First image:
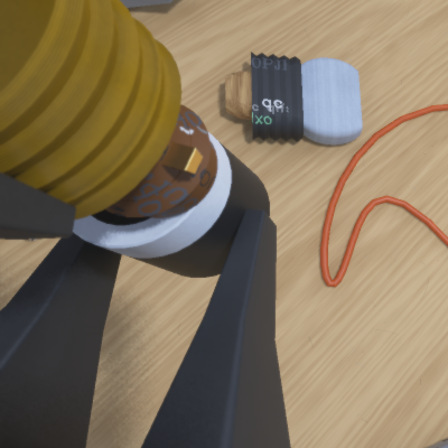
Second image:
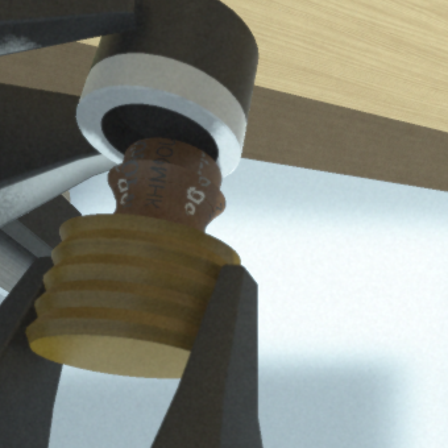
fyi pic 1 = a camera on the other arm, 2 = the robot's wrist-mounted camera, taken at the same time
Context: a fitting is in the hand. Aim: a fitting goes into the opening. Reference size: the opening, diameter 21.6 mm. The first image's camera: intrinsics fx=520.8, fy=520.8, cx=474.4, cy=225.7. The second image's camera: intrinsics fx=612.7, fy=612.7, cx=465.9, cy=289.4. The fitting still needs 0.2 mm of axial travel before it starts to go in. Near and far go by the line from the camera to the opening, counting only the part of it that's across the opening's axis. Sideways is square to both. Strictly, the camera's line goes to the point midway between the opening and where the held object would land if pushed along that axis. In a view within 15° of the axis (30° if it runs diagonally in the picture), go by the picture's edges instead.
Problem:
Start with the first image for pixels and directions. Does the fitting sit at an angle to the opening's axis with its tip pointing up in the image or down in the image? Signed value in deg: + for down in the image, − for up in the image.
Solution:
0
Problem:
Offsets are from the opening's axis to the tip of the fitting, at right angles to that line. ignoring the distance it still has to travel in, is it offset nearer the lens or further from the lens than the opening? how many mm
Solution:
nearer the lens, 6.7 mm
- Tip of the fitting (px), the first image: (170, 172)
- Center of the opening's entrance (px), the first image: (132, 171)
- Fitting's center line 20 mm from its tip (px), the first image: (94, 122)
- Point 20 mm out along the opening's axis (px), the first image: (47, 120)
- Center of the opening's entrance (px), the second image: (161, 141)
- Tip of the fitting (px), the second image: (175, 165)
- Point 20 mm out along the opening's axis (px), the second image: (139, 226)
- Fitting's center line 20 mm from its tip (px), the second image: (154, 247)
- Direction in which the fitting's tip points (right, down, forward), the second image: [0.01, -0.91, 0.42]
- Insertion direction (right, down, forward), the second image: [-0.01, -0.90, 0.43]
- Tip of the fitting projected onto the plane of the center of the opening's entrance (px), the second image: (175, 164)
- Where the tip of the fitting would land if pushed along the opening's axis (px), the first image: (171, 172)
